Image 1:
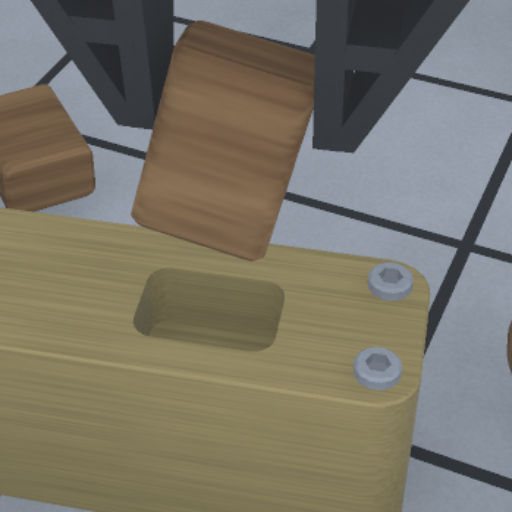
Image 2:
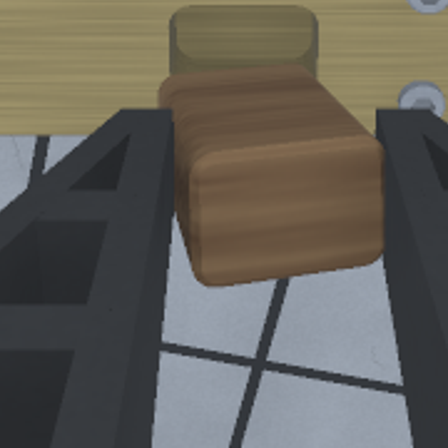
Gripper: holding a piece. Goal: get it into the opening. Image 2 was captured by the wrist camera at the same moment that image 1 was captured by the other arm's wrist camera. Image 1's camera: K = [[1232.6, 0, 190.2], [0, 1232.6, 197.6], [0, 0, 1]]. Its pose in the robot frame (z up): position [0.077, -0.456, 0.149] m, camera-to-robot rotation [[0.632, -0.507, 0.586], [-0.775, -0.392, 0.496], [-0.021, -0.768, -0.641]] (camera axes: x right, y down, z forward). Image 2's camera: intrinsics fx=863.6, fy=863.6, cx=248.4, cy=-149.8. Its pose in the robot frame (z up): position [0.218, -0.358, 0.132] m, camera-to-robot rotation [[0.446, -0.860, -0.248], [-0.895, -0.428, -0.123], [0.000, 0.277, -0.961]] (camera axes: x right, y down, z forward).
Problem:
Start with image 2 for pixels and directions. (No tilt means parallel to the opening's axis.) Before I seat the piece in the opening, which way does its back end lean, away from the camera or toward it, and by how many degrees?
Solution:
Toward the camera, by 14 degrees.
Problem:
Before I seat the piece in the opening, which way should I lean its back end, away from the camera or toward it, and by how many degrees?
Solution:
Away from the camera, by 14 degrees.
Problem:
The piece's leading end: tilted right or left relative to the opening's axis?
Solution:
Left
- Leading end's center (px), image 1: (202,224)
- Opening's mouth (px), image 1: (209,308)
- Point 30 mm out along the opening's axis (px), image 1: (206,127)
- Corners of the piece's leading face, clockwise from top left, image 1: (151,188), (267,225), (256,263), (132,223)
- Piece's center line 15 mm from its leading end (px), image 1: (232,120)
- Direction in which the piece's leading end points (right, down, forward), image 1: [-0.24, 0.85, 0.47]
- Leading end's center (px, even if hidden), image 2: (235,117)
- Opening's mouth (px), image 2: (243,52)
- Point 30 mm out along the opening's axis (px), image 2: (241,211)
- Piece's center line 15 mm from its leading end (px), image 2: (267,171)
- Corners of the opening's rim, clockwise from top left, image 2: (167,5), (319,5), (316,98), (170,98)
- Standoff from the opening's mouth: 14.6 mm
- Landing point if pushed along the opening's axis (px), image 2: (237,52)
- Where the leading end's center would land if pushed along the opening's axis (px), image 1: (203,307)
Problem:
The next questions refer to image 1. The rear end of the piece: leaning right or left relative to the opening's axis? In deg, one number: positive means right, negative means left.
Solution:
15
